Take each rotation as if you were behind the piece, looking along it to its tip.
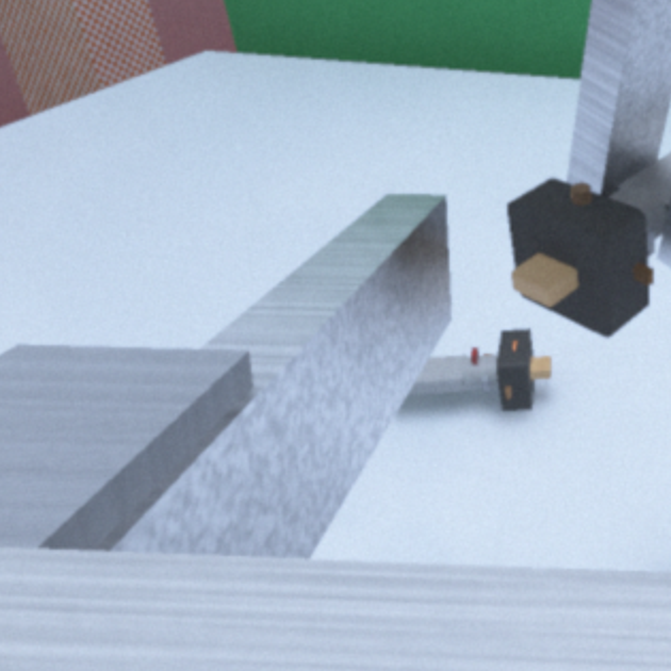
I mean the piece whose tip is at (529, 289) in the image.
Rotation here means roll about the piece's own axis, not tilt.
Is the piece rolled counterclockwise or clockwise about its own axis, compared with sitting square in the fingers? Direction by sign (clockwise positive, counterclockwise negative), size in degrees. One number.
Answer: 16

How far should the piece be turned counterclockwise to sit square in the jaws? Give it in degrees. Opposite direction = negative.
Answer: 16
